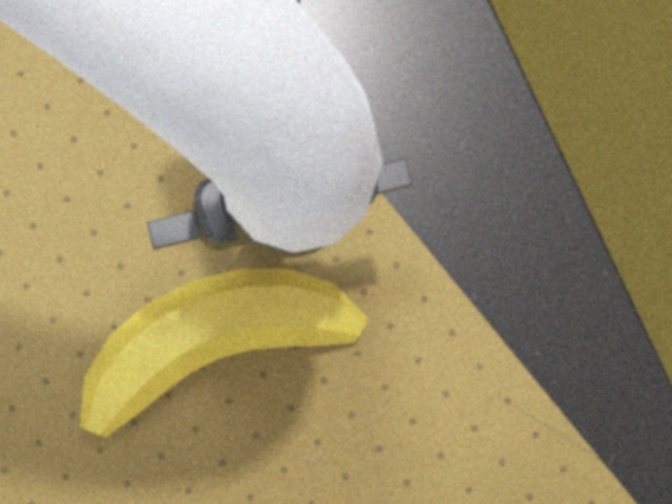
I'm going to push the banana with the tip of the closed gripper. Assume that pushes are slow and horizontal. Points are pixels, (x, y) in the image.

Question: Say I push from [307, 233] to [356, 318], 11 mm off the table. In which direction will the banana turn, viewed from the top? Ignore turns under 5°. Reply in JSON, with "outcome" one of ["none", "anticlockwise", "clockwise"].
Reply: {"outcome": "clockwise"}
